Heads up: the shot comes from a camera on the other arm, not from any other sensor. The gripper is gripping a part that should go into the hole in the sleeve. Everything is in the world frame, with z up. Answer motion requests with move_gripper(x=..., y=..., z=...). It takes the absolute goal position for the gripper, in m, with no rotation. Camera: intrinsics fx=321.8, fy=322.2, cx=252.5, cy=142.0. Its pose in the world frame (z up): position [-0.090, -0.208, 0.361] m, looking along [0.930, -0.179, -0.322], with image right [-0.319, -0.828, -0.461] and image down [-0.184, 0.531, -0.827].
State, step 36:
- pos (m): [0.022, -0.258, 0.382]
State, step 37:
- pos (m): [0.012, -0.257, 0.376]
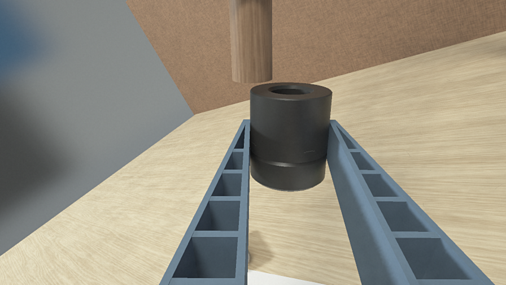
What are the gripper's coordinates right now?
[0.012, -0.257, 0.376]
